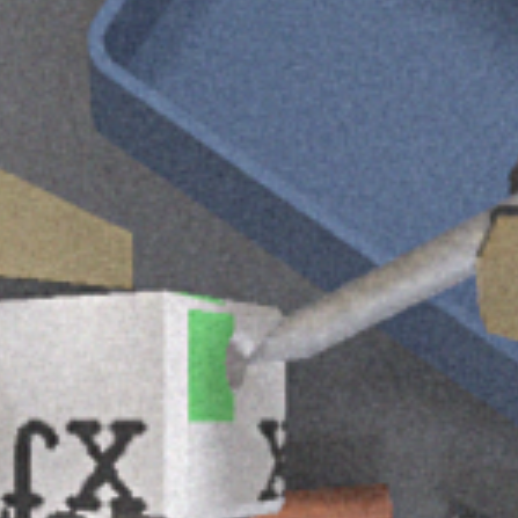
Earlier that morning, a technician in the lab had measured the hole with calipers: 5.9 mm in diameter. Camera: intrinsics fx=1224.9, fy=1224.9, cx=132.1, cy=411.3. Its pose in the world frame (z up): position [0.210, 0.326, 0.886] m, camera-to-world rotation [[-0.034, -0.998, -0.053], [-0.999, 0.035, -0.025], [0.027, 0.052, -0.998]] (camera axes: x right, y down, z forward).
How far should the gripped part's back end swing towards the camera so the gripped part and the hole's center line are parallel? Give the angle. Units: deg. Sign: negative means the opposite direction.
-12
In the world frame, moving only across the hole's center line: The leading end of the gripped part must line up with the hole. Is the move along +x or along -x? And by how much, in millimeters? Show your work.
Move down in the image ≈ 0.2 mm, along [-1.00, 0.01, 0.01]
Move farther from the camera ≈ 1.3 mm, along [-0.02, -0.58, -0.82]
x: 0.2 × -1.0 + 1.3 × -0.02 = -0.2 mm
Answer: -x, 0.2 mm
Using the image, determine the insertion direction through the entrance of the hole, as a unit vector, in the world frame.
[0.00, 0.82, -0.58]
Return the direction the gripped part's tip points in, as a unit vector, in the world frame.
[-0.35, 0.64, -0.68]
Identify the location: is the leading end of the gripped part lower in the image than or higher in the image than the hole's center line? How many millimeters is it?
higher, 0.2 mm
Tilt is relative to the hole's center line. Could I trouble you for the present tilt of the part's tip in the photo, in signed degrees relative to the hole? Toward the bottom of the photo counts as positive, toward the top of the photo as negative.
+20°
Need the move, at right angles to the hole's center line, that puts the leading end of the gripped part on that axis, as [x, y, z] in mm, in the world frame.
[-0.3, -0.8, -1.1]
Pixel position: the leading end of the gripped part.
[247, 362]
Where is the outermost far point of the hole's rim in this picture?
[253, 364]
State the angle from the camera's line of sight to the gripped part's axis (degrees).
53°
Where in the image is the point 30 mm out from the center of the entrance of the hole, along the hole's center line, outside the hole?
[500, 358]
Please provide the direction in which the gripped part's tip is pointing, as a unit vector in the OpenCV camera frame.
[-0.65, 0.34, 0.69]
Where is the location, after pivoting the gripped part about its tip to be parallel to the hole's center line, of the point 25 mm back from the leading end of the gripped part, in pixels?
[462, 357]
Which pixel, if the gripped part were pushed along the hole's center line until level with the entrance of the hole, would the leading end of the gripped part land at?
[235, 362]
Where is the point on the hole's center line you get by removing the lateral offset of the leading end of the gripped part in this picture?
[252, 364]
